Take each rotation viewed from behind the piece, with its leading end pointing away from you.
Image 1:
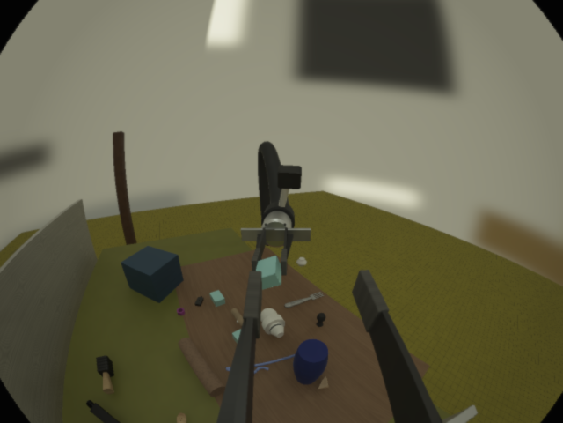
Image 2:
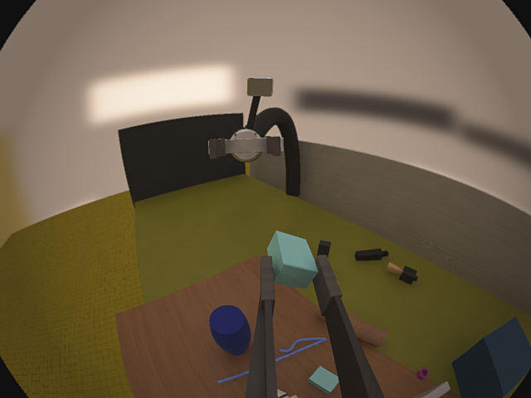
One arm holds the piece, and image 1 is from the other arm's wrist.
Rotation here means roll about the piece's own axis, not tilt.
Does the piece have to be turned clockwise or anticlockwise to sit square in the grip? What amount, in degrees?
anticlockwise, 20°
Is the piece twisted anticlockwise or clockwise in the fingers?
clockwise
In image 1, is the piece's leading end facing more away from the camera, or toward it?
toward
